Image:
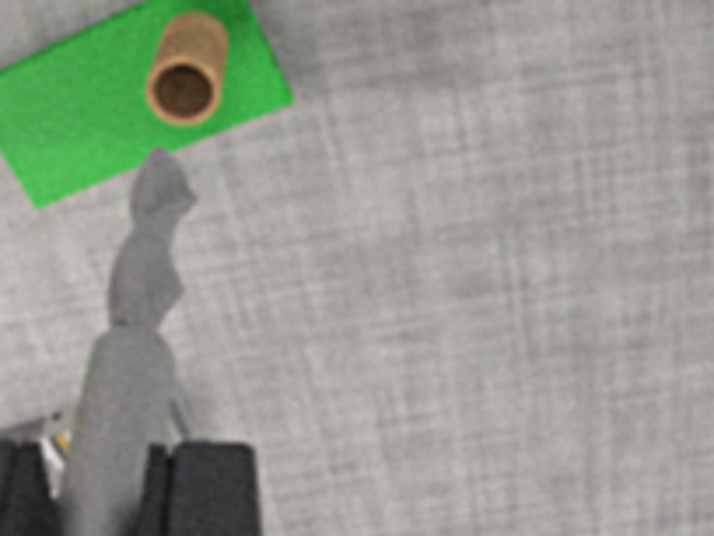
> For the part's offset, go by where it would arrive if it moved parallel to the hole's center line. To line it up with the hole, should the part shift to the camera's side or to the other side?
the camera's side
